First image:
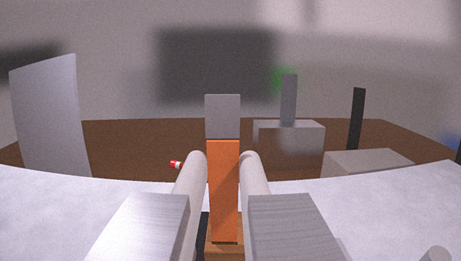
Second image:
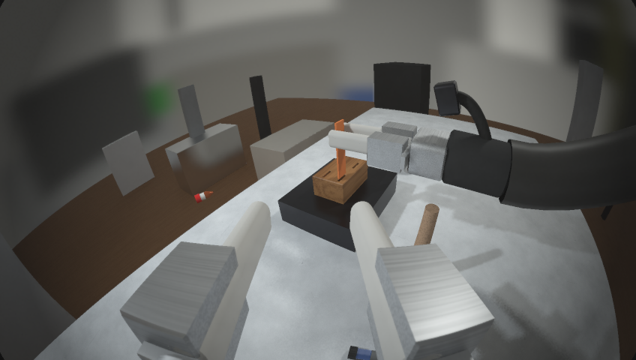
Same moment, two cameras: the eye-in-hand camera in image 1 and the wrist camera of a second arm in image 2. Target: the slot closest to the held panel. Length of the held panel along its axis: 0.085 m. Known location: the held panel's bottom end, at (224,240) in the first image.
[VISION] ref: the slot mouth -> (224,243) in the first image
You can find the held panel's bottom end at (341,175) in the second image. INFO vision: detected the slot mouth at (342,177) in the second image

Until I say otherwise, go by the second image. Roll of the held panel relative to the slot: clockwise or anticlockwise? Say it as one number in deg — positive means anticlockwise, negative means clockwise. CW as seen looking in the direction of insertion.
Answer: 0

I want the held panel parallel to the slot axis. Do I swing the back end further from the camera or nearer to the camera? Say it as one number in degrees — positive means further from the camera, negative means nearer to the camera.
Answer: 0
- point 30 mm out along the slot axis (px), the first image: (224,215)
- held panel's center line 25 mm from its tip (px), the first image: (224,217)
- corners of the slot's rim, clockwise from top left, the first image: (211,241), (237,241), (237,244), (211,244)
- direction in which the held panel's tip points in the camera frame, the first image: [0.00, 0.96, 0.28]
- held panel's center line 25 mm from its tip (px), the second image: (341,161)
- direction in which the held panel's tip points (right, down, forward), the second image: [0.09, 0.85, 0.52]
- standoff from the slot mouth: 3.5 mm
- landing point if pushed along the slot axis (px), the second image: (342,177)
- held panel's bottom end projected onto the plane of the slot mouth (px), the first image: (224,243)

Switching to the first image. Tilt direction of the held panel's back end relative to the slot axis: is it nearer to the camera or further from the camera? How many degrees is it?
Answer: 0°
